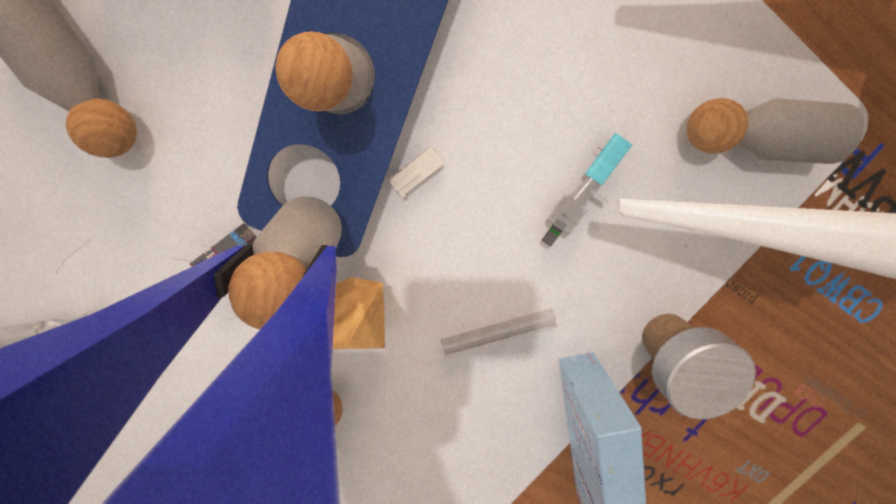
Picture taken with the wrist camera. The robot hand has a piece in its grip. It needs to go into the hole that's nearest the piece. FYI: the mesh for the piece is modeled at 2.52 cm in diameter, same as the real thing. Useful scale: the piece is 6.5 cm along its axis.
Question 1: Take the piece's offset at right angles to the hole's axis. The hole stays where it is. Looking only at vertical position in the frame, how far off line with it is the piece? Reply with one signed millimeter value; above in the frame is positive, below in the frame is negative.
-16 mm
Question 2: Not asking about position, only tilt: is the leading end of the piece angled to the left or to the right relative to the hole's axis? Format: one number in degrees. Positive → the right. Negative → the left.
-1
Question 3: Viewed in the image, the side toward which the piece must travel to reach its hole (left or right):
Left
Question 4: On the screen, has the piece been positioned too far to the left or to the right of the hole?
It has been positioned too far to the right.
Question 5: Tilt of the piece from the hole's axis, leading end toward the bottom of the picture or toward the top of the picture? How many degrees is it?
up, 3 deg
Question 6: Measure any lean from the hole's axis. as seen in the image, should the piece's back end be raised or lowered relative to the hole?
it should be raised.
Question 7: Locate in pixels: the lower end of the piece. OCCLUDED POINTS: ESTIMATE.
(309, 226)
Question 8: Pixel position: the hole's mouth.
(303, 180)
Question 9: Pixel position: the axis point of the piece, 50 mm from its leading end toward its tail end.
(275, 284)
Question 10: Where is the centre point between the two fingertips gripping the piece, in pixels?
(288, 254)
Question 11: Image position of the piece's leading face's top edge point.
(305, 197)
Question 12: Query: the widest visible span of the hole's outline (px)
75 px
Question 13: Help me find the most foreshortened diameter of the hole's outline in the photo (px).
68 px
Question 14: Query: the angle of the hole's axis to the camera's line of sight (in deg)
18 deg
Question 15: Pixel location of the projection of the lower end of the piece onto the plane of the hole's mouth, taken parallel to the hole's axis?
(316, 218)
